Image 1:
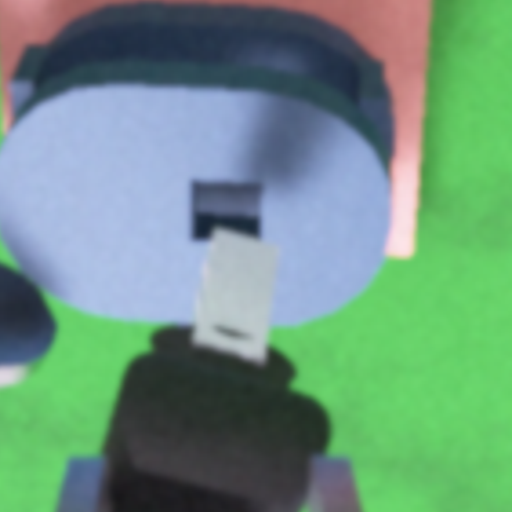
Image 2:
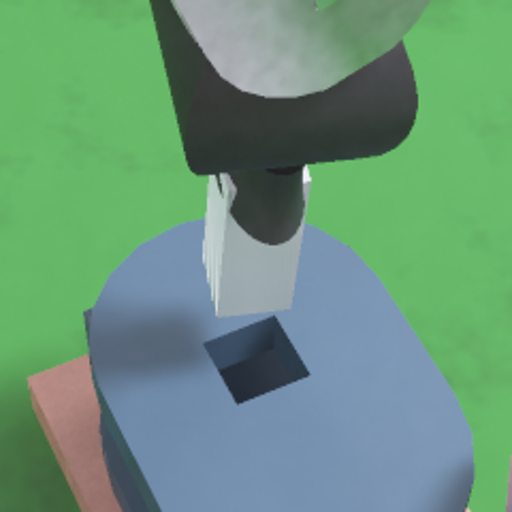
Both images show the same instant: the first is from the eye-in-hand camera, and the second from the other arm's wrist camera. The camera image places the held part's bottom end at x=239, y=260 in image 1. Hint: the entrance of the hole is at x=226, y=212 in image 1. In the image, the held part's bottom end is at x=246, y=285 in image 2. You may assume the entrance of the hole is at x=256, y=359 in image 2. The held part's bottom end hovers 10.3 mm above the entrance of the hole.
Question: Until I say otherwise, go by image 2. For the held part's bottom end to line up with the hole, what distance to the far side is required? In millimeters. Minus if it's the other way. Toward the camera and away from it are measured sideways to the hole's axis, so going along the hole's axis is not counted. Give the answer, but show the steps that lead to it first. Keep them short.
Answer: Image 2: leading end at x=246, y=285, hole at x=256, y=359
Image 1: leading end at x=239, y=260, hole at x=226, y=212
Let g be the gap along the axis, d the offset away from image 2's camera, and s the offset to the right in image 2
s ≈ -1.2 mm
In image 2 it looks 7.6 mm out along the axis: 0.55 g + 0.83 d + 0.01 s = 7.6
In image 1 it looks 2.5 mm across the axis (right is positive): 0.95 d - 0.31 s = 2.5
Solving: g = 10.5 mm, d = 2.2 mm
So: -2.2
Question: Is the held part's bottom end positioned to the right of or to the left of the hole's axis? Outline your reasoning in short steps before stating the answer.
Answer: Leading end at x=246, y=285, hole at x=256, y=359
Gap along the axis ≈ 10.3 mm
Pushed straight in, it lands at x=245, y=341
Its miss has a component of 11.0 px left
Scale that way ≈ 9.33 px/mm
Offset = 11.0 / 9.33 = 1.2 mm
So: left
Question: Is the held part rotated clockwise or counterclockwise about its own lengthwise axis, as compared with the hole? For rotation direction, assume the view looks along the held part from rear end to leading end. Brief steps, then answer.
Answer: Across its leading end, its midline runs from x=209, y=289 to x=282, y=280
Matched to the hole, that would run from x=212, y=296 to x=279, y=273
So it's rolled about 15° clockwise
So: clockwise
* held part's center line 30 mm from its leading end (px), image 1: x=208, y=441
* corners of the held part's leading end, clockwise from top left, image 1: x=215, y=226, x=280, y=244, x=262, y=294, x=199, y=276
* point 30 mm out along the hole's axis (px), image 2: x=260, y=176
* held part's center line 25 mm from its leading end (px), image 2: x=265, y=115
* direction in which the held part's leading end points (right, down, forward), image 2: [-0.03, 0.55, 0.83]
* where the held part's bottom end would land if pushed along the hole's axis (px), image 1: x=247, y=213
